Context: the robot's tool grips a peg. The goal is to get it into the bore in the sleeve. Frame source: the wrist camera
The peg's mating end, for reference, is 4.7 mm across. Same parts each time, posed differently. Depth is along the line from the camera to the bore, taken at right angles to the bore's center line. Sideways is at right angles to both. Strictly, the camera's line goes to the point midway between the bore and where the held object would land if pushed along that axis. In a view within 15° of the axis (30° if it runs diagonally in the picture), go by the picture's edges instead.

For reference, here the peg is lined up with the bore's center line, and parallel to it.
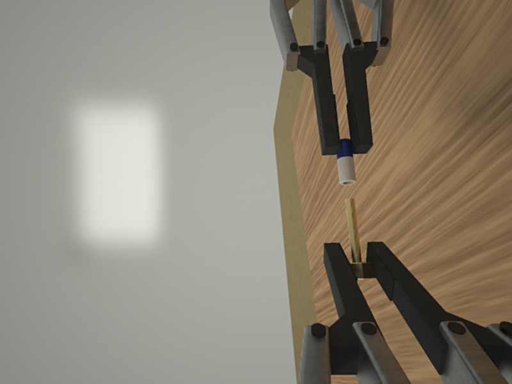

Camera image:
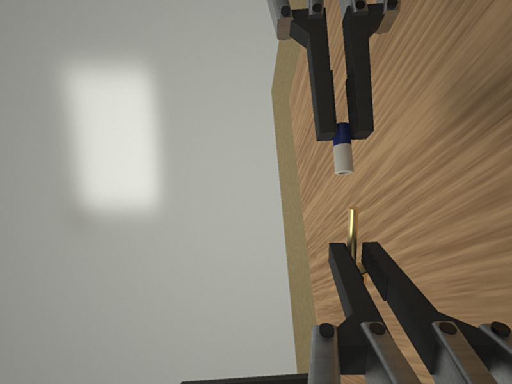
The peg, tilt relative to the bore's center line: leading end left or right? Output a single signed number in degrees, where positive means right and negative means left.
6
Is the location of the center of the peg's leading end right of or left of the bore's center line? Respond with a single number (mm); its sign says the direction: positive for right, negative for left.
2.9
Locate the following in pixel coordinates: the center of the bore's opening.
(344, 173)
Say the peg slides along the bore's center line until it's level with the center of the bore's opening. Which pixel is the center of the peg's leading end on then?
(350, 172)
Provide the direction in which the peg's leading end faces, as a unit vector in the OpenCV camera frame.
[-0.07, -0.94, -0.32]

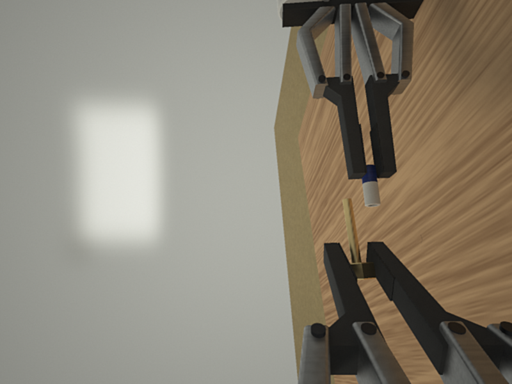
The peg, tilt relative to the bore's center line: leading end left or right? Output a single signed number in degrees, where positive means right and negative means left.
-2
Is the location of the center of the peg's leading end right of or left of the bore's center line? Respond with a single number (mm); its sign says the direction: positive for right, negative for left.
-13.0
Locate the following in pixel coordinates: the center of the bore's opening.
(372, 205)
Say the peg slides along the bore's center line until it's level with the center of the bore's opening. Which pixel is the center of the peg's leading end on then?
(346, 198)
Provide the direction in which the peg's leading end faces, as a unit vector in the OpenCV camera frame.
[-0.06, -0.96, 0.28]

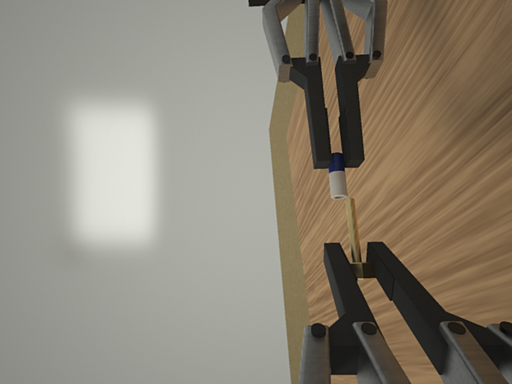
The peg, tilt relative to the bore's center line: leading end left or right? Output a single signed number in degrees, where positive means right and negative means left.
0
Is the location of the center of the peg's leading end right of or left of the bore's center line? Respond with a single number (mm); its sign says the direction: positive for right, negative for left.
5.0
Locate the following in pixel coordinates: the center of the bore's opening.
(339, 197)
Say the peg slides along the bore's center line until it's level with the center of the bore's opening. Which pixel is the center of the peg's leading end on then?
(349, 196)
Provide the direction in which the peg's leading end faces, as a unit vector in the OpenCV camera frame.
[-0.02, -0.96, 0.28]

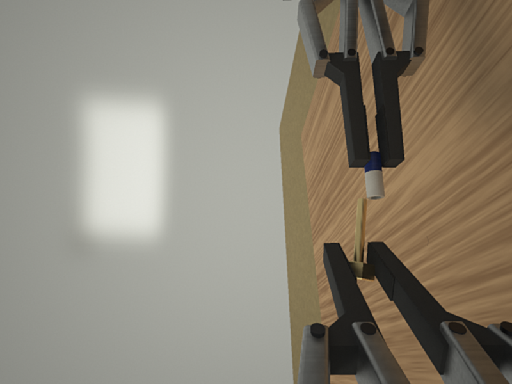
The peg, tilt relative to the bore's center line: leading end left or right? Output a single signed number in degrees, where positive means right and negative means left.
8
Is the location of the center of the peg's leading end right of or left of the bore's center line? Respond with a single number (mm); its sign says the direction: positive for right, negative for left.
-6.5
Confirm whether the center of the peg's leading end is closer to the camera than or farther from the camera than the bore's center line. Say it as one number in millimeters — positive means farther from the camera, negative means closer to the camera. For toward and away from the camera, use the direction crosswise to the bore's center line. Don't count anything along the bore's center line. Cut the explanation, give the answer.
0.2
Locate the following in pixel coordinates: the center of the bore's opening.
(375, 197)
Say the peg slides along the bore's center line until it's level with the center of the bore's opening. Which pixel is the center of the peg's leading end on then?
(362, 198)
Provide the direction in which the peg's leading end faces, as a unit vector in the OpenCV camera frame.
[0.16, -0.95, 0.26]

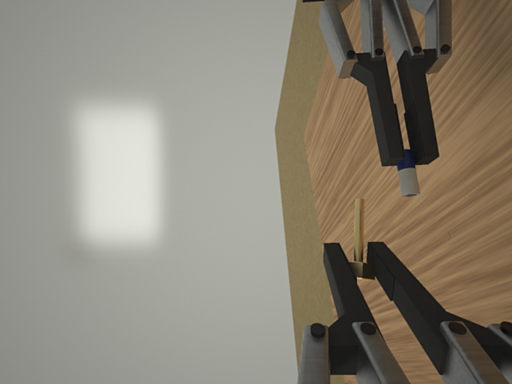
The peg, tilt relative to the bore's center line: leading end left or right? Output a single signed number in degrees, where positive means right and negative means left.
8
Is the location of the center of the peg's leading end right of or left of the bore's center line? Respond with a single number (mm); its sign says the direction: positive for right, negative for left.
-24.2
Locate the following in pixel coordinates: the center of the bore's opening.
(411, 195)
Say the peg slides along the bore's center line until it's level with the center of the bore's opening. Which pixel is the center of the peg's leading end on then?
(359, 197)
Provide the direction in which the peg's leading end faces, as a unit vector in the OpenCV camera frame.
[0.13, -0.95, 0.27]

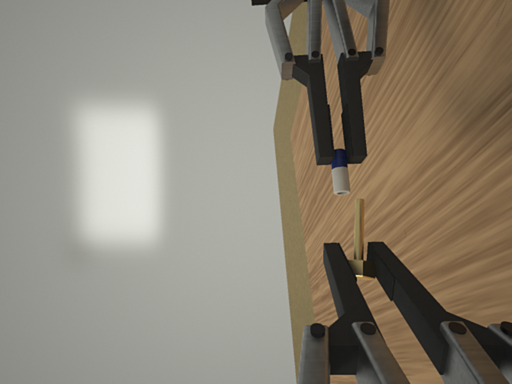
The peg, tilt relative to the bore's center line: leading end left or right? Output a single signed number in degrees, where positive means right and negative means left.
8
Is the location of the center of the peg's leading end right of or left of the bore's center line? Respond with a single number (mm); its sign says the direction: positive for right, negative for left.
8.4
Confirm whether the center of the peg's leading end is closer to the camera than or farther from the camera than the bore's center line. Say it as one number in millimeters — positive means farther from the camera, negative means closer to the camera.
3.0
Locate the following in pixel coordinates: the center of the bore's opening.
(342, 193)
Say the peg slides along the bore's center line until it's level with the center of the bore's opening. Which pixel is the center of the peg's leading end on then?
(359, 193)
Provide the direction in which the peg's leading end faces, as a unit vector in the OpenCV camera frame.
[0.15, -0.93, 0.34]

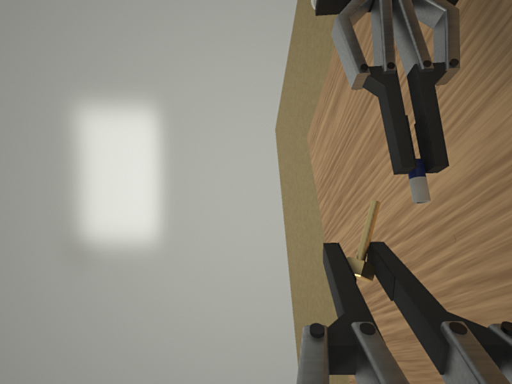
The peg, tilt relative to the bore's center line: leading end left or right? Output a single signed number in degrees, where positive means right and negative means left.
19
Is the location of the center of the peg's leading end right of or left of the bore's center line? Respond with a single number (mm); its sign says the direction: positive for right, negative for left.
-21.6
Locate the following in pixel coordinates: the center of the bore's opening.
(421, 202)
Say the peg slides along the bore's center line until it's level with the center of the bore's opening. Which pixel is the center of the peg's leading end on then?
(375, 200)
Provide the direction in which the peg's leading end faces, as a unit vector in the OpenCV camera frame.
[0.36, -0.90, 0.26]
